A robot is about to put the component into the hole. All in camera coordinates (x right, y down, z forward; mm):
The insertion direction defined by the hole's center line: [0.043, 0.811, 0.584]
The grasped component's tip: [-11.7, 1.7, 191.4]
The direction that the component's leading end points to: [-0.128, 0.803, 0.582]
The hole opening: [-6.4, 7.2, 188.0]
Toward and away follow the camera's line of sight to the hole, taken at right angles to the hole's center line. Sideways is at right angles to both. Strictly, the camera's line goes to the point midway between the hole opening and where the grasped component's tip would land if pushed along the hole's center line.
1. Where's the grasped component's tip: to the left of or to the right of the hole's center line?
left
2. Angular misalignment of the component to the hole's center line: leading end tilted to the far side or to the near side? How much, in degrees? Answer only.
1 degree to the far side
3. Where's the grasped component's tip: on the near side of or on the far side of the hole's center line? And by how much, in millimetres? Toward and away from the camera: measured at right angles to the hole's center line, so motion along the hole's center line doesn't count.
6.4 mm to the far side
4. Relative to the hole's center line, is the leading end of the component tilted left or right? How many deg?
10 degrees left
